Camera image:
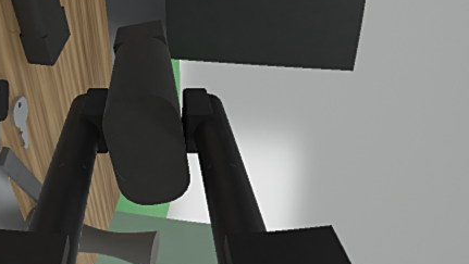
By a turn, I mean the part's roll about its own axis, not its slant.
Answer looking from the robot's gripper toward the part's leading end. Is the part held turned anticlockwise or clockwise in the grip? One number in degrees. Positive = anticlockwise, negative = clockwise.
11.2

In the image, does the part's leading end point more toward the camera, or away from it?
Away
